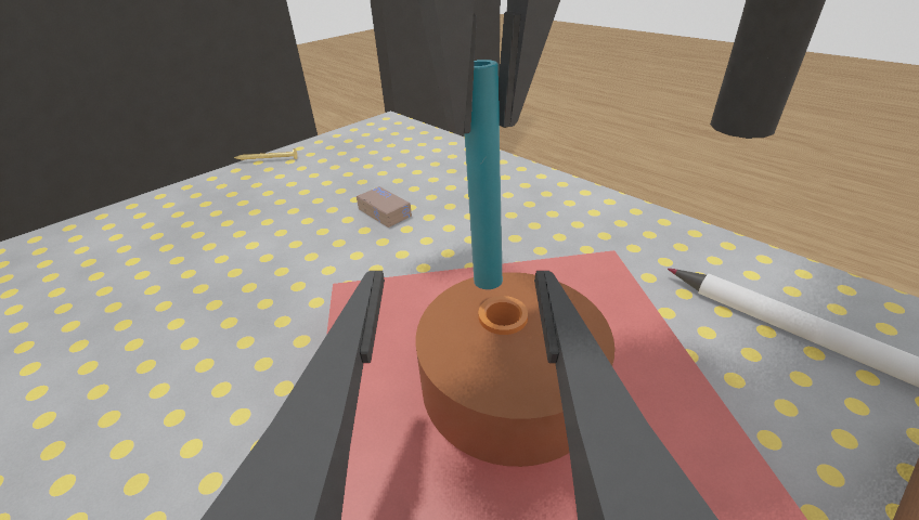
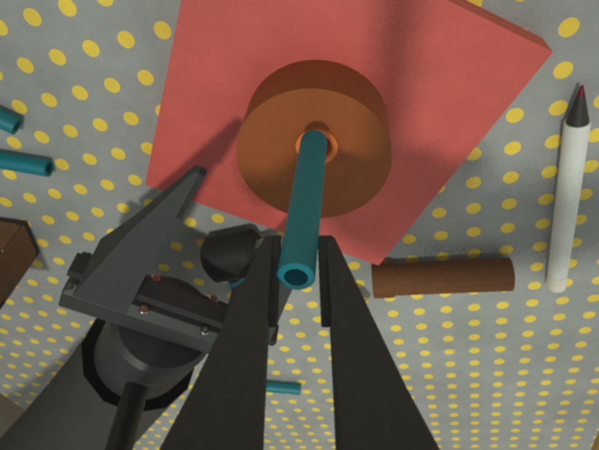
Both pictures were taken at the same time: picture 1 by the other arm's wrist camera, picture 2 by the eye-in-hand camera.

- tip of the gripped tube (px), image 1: (488, 280)
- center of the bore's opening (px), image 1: (503, 312)
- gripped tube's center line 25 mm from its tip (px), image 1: (485, 220)
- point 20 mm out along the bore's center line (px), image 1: (504, 268)
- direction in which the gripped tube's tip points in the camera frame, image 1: [0.07, 0.83, 0.55]
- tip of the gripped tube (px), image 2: (313, 141)
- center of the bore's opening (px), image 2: (316, 147)
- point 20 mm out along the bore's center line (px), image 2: (313, 176)
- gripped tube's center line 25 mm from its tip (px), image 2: (309, 177)
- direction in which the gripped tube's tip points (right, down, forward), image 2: [0.09, -0.64, 0.77]
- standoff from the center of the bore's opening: 8.9 mm
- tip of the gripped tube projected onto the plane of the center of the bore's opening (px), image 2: (315, 129)
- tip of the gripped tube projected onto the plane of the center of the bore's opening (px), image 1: (488, 299)
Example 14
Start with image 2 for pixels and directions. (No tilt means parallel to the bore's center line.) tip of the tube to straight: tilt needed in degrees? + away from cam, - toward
-4°
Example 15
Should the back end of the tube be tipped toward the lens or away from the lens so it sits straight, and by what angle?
Away from the lens, 4°
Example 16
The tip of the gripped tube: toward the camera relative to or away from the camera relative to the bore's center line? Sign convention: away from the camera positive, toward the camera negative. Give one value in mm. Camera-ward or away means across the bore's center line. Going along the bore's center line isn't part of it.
-8.6
